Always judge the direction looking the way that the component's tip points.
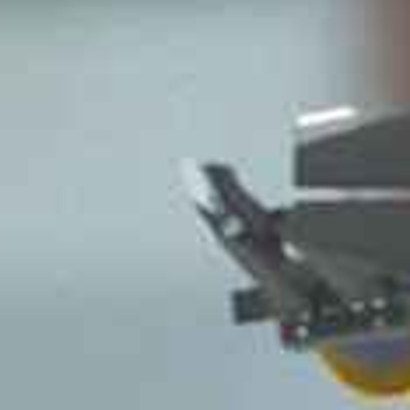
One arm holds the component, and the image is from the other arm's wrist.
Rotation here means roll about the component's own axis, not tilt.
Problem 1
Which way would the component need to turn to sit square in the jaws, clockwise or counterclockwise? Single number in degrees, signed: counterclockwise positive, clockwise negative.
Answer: 16.7
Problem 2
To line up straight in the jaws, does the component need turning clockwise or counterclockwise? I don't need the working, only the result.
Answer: counterclockwise
